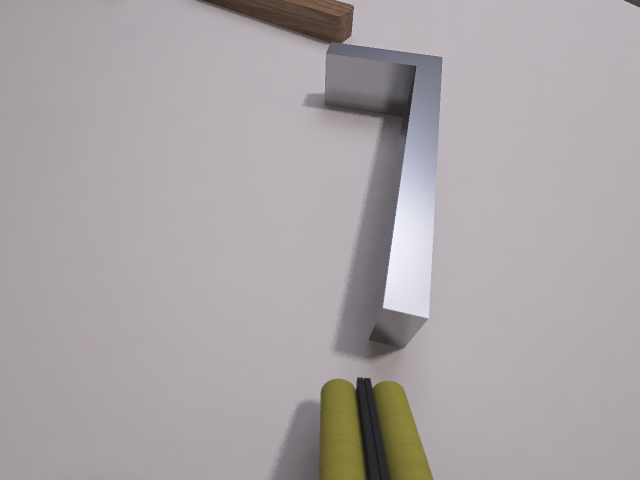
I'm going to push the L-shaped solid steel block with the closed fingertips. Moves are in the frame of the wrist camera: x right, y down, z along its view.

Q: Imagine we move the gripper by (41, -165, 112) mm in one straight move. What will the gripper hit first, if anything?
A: The L-shaped solid steel block

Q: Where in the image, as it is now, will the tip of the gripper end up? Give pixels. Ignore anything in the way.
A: (401, 69)
